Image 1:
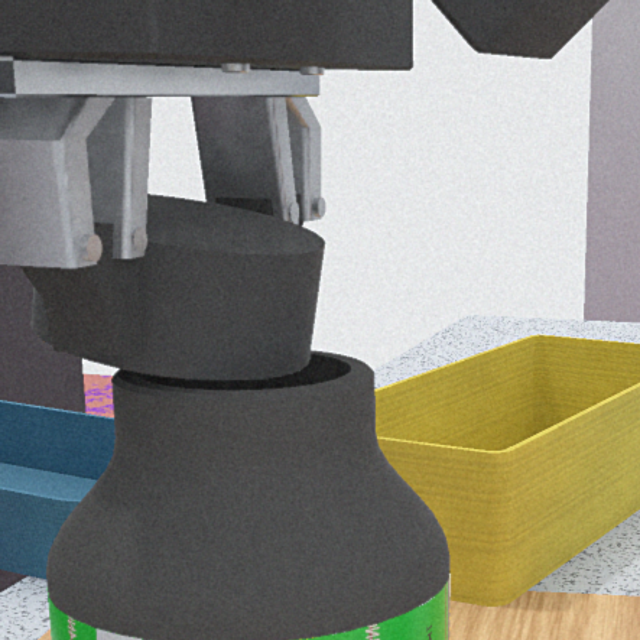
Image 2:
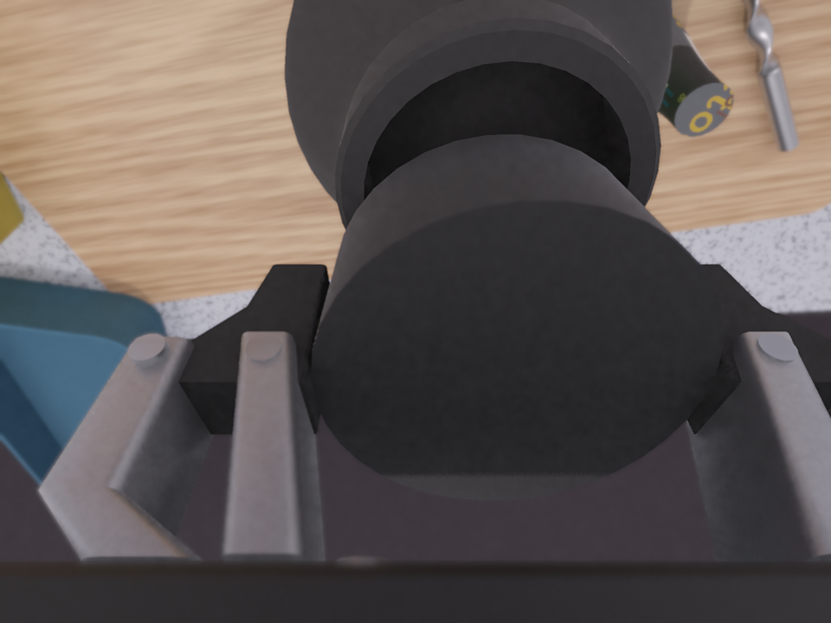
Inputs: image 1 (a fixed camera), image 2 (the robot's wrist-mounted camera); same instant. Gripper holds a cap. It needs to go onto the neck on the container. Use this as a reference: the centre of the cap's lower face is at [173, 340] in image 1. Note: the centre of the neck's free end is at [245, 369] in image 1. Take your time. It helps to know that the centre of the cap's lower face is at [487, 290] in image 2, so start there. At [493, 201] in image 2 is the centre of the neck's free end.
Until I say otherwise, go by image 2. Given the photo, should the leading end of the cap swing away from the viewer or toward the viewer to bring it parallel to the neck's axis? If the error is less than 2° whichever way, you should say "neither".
toward

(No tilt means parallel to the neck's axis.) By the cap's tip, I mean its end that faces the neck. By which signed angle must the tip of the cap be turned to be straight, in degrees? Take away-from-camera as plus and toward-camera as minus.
-10°

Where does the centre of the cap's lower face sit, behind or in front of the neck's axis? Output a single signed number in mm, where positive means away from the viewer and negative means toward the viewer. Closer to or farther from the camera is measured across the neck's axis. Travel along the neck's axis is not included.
+15.3

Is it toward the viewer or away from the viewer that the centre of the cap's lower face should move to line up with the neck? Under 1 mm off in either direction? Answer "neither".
toward

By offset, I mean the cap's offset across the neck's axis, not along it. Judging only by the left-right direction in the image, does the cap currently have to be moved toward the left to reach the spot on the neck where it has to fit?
No

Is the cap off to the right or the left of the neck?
It's off to the left.

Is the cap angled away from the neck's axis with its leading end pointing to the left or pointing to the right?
left
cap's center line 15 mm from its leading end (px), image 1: [181, 269]
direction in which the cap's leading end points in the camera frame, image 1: [-0.18, 0.93, 0.33]
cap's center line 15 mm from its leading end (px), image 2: [500, 343]
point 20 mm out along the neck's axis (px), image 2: [511, 282]
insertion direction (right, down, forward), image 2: [0.00, -0.72, 0.69]
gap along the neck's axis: 4.9 mm
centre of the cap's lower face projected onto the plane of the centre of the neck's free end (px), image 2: [484, 272]
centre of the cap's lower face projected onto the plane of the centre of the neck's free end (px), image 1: [175, 364]

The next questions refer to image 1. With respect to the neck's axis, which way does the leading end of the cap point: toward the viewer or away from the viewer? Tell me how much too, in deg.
5° away
